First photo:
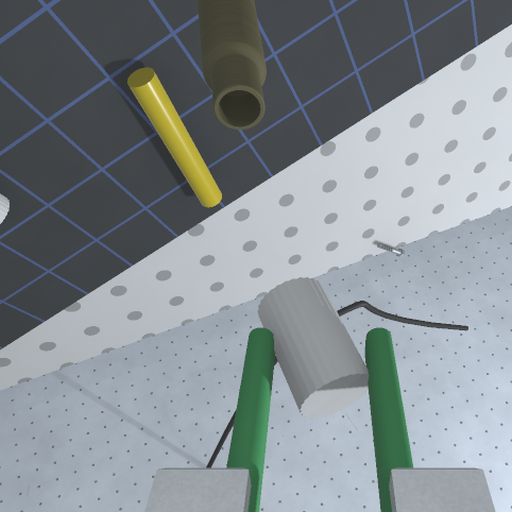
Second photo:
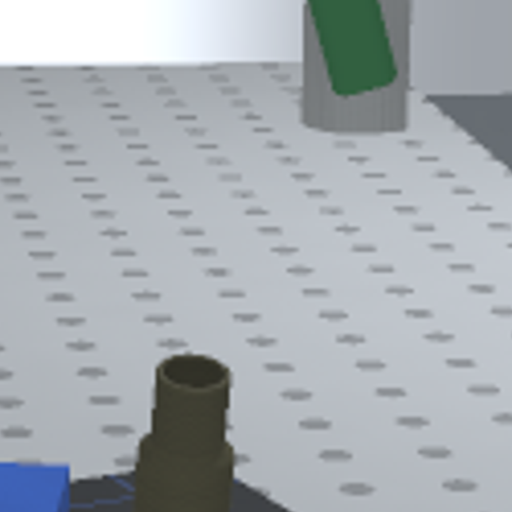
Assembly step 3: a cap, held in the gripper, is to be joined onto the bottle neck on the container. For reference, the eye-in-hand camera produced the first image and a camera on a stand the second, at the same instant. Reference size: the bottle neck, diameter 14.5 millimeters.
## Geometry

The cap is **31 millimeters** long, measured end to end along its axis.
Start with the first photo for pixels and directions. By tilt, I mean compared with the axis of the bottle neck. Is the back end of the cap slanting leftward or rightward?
It slants rightward.
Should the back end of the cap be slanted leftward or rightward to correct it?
It should be slanted leftward.
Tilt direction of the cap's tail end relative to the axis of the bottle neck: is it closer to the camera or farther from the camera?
closer
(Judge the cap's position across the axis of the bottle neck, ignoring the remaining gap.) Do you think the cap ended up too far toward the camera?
No
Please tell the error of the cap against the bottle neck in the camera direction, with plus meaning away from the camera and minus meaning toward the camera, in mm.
+27.0 mm
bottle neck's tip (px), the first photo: (239, 109)
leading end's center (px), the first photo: (291, 301)
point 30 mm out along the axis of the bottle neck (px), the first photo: (248, 183)
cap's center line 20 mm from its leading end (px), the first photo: (319, 359)
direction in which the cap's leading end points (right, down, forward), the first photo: [-0.39, -0.76, 0.52]
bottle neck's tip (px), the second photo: (193, 371)
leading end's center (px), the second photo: (354, 123)
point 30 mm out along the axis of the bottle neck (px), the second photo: (206, 231)
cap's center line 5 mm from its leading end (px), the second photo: (355, 97)
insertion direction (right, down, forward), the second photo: [-0.09, 0.87, 0.48]
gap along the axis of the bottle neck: 49.5 mm
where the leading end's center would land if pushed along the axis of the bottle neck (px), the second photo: (327, 356)
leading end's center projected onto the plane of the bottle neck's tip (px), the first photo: (271, 177)
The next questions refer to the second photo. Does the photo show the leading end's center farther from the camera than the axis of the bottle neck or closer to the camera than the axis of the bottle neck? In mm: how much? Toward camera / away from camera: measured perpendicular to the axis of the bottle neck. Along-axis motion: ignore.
11.5 mm farther
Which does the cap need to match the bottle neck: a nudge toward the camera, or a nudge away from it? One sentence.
It needs a nudge toward the camera.
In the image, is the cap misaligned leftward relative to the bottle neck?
No
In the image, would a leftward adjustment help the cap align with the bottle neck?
Yes
